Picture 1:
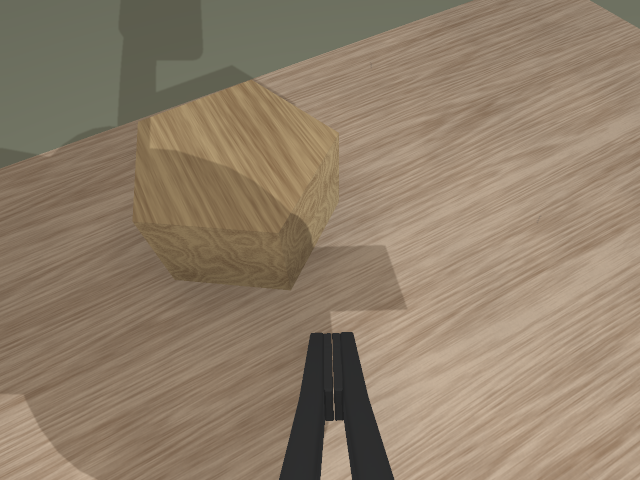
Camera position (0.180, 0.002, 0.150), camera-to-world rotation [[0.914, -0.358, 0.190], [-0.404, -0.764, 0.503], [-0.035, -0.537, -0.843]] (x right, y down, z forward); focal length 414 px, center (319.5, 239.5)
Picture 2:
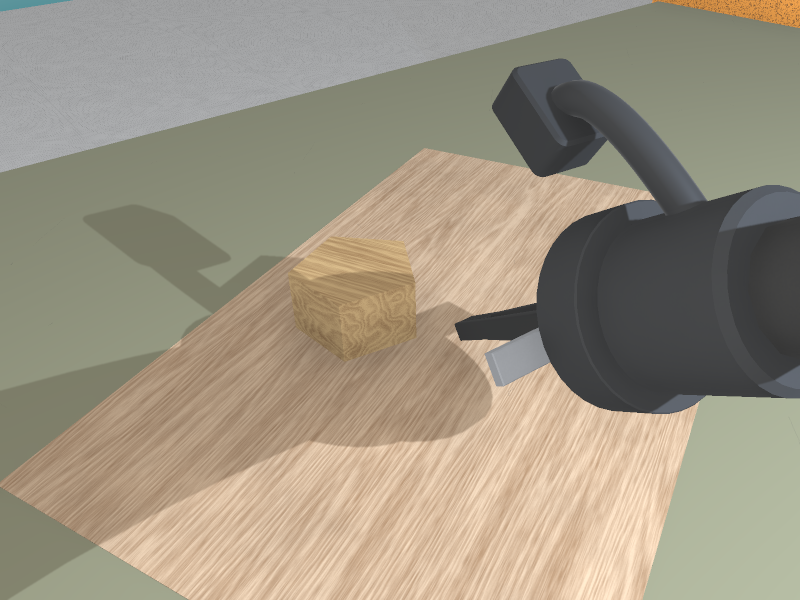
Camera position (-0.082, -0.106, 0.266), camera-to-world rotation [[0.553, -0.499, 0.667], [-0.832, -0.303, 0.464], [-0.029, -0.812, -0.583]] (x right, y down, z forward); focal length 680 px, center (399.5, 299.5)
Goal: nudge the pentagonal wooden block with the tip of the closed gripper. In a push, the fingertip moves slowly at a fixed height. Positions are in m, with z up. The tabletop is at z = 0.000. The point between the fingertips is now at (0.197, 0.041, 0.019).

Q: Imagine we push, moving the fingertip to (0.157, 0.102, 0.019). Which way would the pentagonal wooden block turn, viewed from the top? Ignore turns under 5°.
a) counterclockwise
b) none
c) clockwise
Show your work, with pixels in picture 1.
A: The push goes from (332, 346) to (169, 243).
In picture 1, it goes mostly left.
The center of mass is at (239, 188).
The push's line passes below the center of mass.
Pushing left, below the center of mass, turns it clockwise.
Answer: c

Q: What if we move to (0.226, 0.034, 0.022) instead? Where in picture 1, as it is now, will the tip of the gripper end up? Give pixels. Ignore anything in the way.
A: (424, 326)

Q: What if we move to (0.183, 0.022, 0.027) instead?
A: (315, 418)

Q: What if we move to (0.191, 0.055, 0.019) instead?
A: (297, 315)

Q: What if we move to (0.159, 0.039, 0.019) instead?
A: (221, 402)
